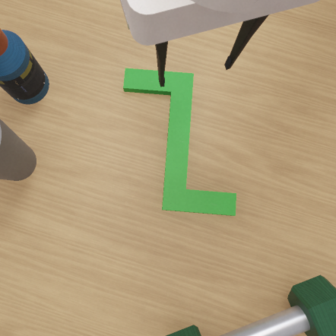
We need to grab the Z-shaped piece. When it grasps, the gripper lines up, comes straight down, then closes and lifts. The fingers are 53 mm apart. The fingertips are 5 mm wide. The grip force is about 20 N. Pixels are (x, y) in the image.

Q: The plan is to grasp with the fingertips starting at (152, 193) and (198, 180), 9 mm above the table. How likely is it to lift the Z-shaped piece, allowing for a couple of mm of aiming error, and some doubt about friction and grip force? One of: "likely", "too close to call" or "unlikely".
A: too close to call
